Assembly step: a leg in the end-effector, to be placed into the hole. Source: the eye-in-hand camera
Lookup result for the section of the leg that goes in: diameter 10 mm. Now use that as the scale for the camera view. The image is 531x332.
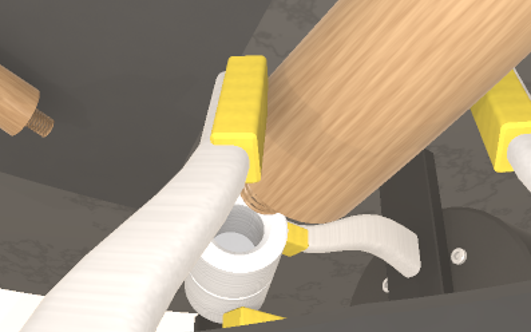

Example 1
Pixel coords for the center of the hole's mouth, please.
x=237, y=225
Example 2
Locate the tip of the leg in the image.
x=262, y=191
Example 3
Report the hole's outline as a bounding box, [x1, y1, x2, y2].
[210, 201, 264, 249]
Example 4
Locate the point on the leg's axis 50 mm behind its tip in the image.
x=438, y=19
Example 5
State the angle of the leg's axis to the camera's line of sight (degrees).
37°
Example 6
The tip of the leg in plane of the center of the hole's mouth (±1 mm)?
No
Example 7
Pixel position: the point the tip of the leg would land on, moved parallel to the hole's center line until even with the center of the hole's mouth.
x=254, y=221
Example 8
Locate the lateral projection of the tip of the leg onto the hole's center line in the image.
x=244, y=195
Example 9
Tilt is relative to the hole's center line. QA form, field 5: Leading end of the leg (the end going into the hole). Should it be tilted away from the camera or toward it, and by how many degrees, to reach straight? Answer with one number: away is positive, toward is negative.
2°
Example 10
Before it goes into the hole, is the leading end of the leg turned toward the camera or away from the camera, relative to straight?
toward
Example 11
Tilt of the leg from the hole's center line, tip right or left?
Left
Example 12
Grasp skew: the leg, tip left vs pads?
Yes
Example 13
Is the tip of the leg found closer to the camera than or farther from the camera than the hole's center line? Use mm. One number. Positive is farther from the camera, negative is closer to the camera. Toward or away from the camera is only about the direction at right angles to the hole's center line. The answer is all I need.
1.7
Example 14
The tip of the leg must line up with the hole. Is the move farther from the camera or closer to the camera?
Closer
